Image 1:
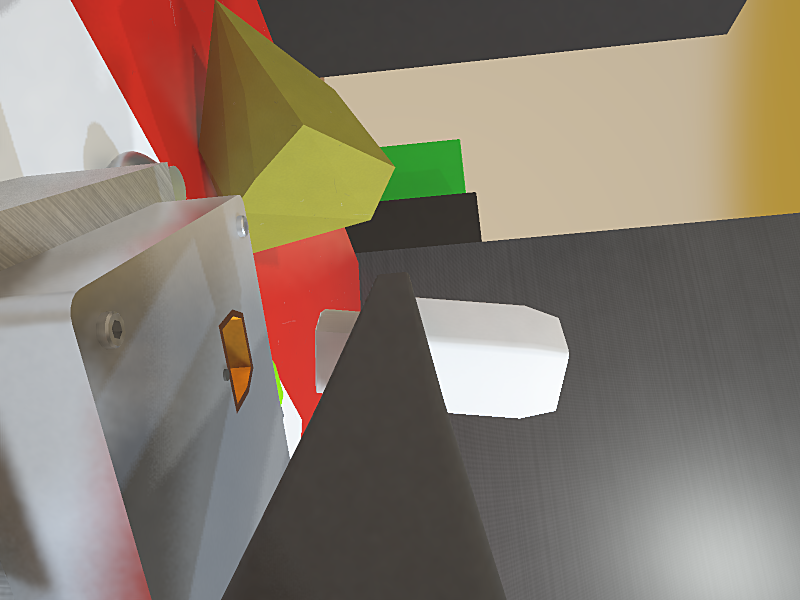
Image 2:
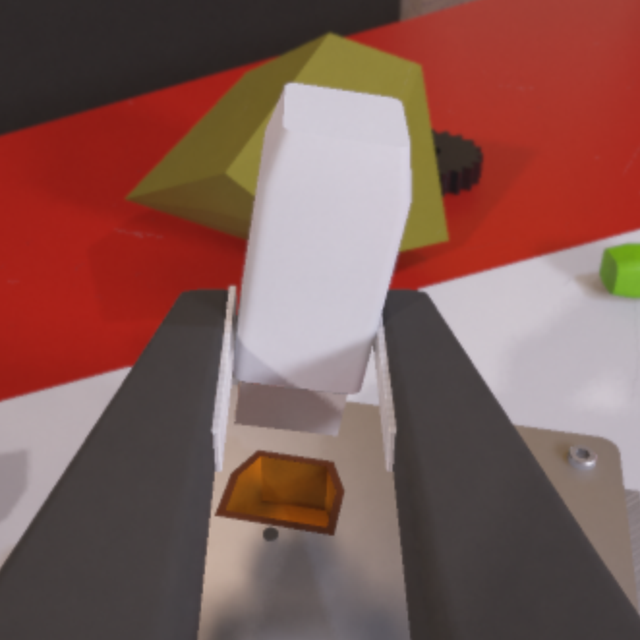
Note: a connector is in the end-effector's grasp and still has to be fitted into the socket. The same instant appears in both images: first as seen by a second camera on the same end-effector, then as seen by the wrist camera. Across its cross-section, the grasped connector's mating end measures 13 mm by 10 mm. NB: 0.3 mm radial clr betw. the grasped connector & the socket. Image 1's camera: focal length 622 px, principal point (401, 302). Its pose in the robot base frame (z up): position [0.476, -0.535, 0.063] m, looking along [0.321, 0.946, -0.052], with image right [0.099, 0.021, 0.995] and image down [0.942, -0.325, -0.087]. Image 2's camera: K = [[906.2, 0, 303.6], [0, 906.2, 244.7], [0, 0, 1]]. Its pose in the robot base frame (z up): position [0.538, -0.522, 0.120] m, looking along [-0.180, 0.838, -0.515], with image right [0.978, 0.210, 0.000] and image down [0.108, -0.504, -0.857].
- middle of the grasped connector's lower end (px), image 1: (319, 345)
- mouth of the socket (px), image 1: (238, 354)
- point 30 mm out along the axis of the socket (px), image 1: (408, 340)
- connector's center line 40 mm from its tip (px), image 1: (546, 363)
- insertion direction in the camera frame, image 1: [-0.99, 0.09, 0.05]
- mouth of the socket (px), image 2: (285, 489)
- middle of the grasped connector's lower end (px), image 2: (286, 403)
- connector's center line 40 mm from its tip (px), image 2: (342, 128)
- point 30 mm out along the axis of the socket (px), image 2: (282, 309)
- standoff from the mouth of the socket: 14.3 mm
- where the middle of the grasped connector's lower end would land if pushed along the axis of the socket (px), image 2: (287, 482)
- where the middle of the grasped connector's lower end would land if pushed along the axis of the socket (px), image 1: (240, 352)

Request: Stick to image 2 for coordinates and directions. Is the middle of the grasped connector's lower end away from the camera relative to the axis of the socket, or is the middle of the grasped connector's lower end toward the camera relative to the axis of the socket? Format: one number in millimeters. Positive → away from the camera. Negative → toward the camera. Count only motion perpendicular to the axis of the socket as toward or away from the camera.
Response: 1.2

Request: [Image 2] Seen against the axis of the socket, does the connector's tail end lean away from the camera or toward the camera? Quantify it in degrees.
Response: toward, 3.1°

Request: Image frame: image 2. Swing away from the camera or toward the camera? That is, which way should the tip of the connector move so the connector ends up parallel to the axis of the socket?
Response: toward

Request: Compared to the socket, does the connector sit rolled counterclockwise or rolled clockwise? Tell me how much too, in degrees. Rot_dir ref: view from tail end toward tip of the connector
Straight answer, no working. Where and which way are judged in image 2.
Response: counterclockwise, 12.1°

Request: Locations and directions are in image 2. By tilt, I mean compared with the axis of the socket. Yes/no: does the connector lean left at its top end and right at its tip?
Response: no

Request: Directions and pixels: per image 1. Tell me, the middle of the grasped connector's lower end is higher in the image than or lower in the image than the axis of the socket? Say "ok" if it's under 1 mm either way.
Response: ok

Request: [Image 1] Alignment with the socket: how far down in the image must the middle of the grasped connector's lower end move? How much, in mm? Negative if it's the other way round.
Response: 0.4
